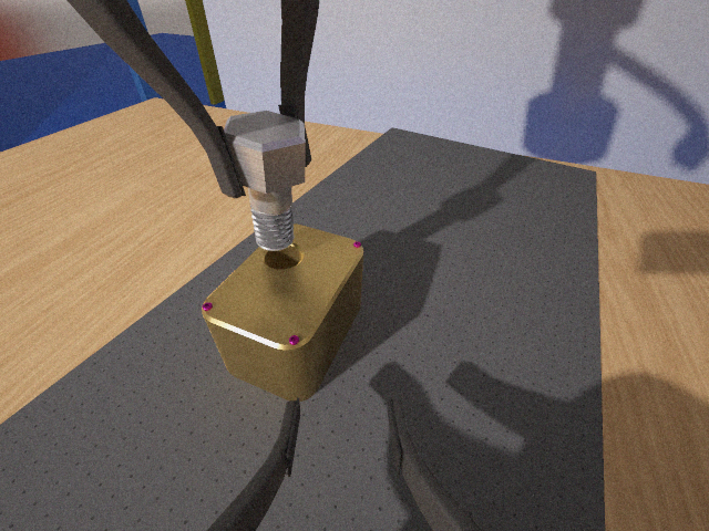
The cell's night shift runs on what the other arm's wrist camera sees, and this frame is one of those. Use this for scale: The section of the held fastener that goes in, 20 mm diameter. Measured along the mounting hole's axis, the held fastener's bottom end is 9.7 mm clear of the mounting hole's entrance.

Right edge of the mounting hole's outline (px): (301, 252)
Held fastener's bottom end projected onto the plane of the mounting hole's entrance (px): (277, 253)
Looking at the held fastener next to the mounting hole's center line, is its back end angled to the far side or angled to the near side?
Near side
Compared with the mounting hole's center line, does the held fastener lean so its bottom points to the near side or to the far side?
Far side
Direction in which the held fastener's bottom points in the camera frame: [-0.10, 0.70, 0.71]
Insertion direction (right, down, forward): [-0.03, 0.74, 0.67]
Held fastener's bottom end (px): (275, 239)
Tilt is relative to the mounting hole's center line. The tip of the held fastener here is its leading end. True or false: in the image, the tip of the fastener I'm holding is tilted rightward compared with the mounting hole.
False
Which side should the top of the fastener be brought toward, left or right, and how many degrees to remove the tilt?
Left, 3°
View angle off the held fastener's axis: 49 degrees
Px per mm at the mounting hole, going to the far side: 1.2
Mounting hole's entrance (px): (283, 255)
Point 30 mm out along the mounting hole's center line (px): (275, 207)
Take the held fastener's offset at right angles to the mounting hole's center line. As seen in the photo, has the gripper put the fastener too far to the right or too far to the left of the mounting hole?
It has put it too far to the left.
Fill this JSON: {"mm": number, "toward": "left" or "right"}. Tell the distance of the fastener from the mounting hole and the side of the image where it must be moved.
{"mm": 3, "toward": "right"}
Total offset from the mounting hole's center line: 4 mm
